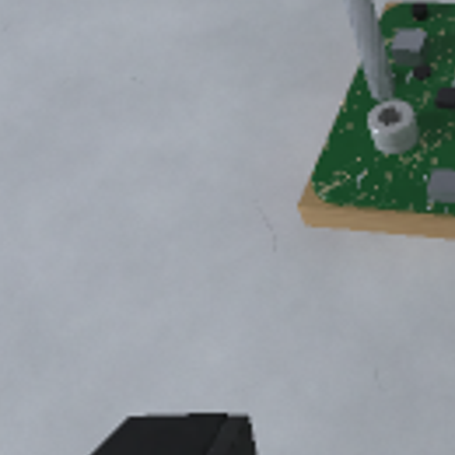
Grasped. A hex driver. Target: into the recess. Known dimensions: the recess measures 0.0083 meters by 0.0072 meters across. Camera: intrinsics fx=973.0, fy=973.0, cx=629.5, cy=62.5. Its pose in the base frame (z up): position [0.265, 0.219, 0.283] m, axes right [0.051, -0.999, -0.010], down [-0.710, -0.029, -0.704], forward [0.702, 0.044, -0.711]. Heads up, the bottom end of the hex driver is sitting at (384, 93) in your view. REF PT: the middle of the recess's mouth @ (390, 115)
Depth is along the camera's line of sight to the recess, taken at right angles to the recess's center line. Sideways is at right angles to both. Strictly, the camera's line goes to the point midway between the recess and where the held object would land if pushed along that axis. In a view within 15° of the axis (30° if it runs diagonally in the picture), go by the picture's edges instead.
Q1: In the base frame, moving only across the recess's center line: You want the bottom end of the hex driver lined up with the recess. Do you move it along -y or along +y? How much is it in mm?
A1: 0 mm

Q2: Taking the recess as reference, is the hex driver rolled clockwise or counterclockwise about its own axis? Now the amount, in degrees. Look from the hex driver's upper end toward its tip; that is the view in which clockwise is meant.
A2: Can't tell exactly from this view: probably between 30.0 deg clockwise and 17.0 deg counterclockwise. I'd look again from closer, or from another side.

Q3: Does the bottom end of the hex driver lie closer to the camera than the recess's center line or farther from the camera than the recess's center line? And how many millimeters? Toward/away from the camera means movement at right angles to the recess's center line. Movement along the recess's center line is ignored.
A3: 0 mm

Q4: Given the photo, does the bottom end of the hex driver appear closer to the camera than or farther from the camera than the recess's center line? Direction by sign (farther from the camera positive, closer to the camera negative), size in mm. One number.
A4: 0

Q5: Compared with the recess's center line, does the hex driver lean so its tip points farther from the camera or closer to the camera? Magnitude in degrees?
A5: 0.0 deg

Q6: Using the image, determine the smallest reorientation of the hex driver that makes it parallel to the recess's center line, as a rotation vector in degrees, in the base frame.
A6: [0, 0, 0]

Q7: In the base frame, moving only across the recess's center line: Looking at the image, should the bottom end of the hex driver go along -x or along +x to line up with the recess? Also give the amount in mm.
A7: 0 mm

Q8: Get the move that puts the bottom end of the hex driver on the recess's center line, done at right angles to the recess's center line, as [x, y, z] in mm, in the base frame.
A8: [0.2, 0.0, 0.0]

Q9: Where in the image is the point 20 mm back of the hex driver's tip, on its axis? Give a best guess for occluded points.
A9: (370, 45)

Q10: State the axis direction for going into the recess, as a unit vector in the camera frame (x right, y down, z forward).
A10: [0.01, 0.70, 0.71]

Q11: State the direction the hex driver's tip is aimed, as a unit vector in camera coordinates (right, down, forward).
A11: [0.01, 0.70, 0.71]

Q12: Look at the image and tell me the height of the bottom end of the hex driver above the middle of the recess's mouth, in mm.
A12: 11

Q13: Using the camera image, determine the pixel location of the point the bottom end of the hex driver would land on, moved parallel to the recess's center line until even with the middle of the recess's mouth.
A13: (390, 116)

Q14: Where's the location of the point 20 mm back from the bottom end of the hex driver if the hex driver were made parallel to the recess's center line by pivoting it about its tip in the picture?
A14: (370, 45)
